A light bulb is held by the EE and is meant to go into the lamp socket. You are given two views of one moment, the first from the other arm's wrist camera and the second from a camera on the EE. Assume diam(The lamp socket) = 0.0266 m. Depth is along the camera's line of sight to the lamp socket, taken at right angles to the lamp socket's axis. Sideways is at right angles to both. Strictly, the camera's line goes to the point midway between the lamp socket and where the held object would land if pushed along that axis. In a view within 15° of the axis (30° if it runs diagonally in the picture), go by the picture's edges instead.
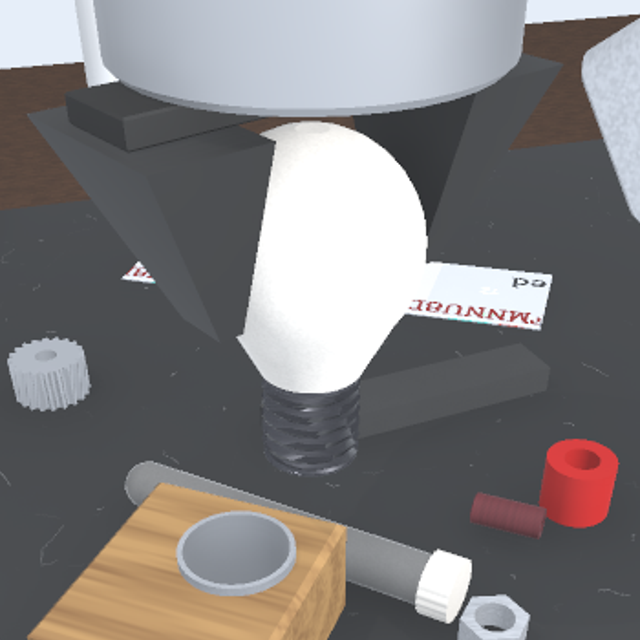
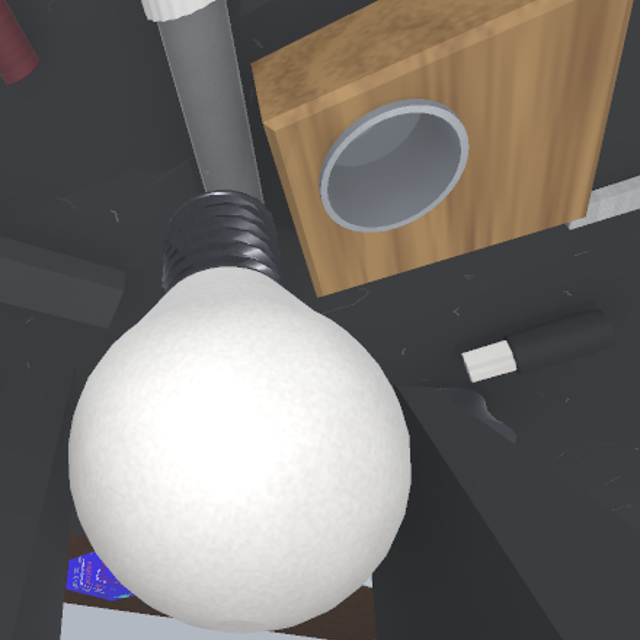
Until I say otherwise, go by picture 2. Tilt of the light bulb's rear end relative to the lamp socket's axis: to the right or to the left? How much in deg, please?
Left, 1°
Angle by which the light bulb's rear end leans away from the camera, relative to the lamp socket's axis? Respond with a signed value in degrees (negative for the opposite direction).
-1
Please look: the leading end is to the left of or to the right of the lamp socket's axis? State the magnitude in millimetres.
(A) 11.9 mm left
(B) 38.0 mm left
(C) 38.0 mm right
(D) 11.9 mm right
B
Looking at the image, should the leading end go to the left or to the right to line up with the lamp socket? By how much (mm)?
Right, 38.0 mm
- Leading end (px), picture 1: (310, 451)
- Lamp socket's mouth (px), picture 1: (236, 548)
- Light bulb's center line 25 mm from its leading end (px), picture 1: (310, 369)
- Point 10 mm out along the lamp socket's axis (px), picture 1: (233, 516)
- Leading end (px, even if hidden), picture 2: (219, 237)
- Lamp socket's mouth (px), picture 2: (391, 175)
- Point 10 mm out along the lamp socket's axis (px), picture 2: (403, 203)
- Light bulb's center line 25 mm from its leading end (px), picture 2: (223, 314)
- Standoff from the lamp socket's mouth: 5.3 mm
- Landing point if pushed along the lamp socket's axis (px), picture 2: (218, 222)
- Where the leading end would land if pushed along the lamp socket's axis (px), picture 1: (310, 467)
